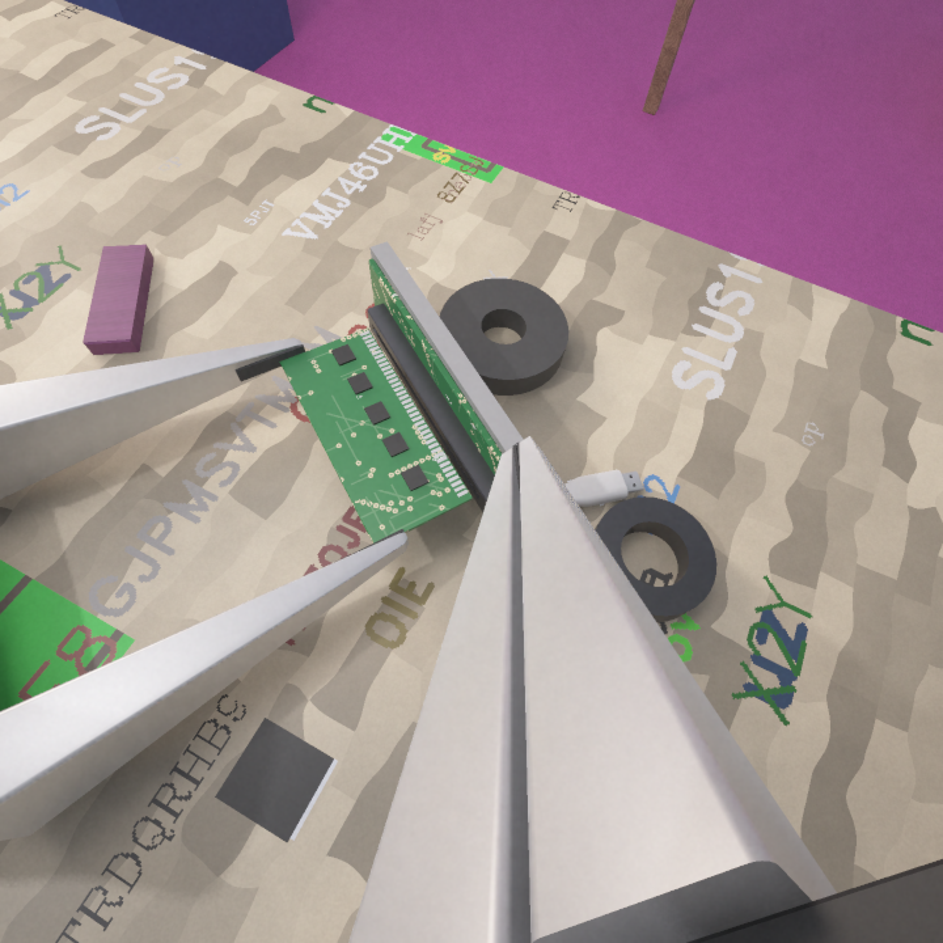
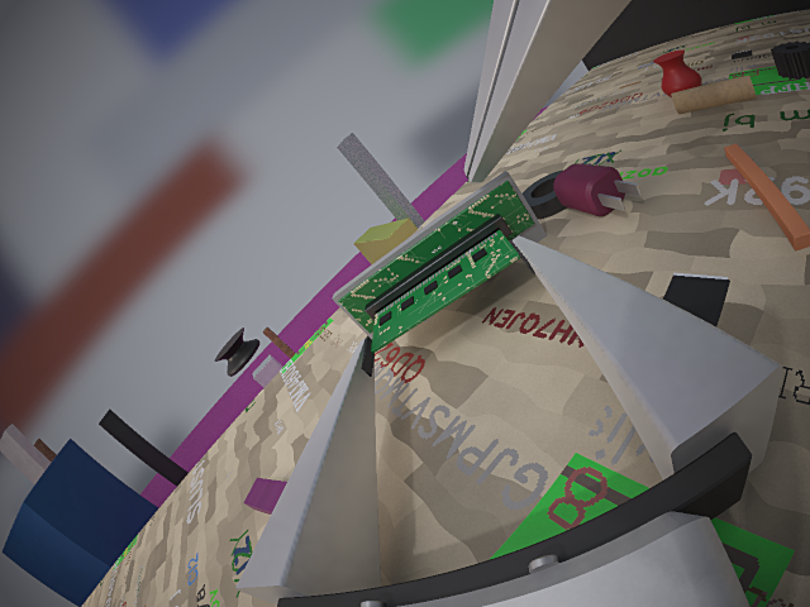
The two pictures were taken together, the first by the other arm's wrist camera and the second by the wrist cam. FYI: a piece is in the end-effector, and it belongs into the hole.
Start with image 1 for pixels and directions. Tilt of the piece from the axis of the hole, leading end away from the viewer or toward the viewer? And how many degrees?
0 deg
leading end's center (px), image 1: (416, 407)
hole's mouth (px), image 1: (421, 405)
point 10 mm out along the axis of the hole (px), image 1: (395, 417)
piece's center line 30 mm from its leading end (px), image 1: (336, 442)
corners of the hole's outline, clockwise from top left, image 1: (374, 328), (476, 492), (475, 494), (374, 331)
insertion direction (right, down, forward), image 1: [0.87, -0.42, 0.27]
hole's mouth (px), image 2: (436, 273)
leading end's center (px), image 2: (436, 274)
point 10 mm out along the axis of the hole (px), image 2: (437, 281)
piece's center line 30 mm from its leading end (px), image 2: (441, 302)
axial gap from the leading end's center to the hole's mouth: 1.9 mm
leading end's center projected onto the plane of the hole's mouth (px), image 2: (435, 273)
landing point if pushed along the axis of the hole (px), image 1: (421, 405)
